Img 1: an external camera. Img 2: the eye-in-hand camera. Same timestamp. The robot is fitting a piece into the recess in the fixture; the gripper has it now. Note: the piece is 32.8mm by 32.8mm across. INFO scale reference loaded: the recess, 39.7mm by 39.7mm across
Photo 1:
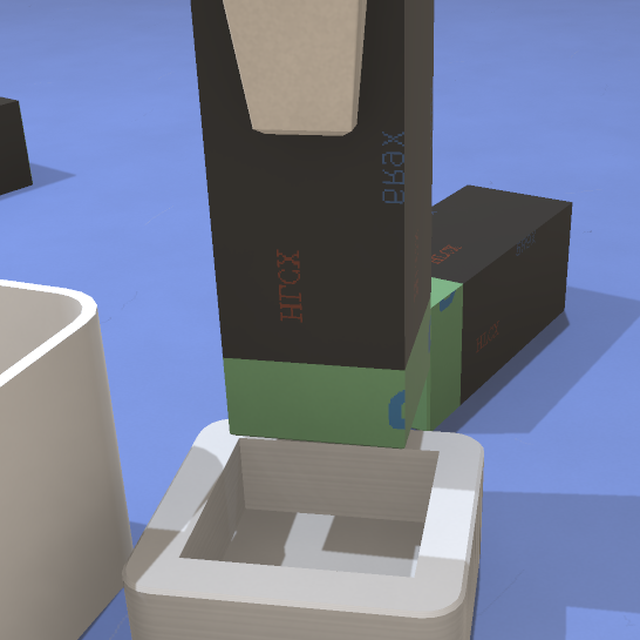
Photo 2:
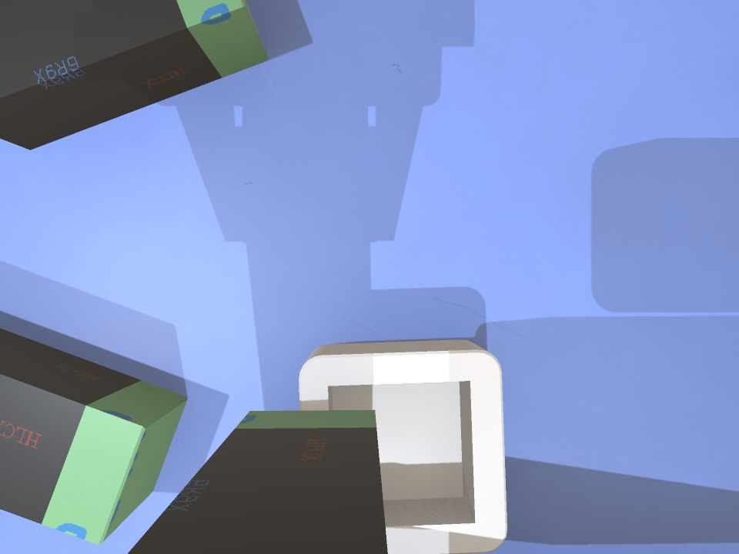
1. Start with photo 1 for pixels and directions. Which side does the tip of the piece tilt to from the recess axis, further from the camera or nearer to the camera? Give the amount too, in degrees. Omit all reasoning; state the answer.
0°

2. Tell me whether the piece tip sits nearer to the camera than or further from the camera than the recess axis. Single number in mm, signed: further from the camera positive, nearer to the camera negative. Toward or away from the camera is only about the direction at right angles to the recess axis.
+24

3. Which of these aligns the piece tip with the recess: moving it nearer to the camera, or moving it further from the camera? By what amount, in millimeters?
nearer, 24 mm

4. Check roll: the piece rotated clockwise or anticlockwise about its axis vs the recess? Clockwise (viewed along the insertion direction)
clockwise

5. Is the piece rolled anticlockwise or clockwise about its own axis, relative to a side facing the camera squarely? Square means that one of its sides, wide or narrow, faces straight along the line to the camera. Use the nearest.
clockwise
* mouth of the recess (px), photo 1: [318, 500]
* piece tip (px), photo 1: [335, 401]
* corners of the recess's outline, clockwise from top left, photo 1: [239, 437], [439, 451], [414, 577], [178, 557]
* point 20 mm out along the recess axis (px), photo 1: [313, 403]
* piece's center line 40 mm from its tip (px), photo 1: [327, 202]
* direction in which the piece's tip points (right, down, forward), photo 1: [0.02, 0.87, 0.50]
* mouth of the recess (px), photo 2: [401, 454]
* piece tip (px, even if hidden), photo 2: [313, 472]
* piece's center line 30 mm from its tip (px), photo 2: [298, 528]
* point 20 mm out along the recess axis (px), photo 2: [408, 483]
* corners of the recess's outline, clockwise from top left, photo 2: [327, 386], [470, 380], [475, 523], [332, 528]
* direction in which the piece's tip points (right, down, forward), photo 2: [-0.01, 0.00, 1.00]
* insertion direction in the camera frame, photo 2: [-0.01, 0.00, 1.00]
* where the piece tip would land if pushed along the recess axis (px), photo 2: [315, 462]
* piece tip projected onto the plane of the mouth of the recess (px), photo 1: [336, 433]
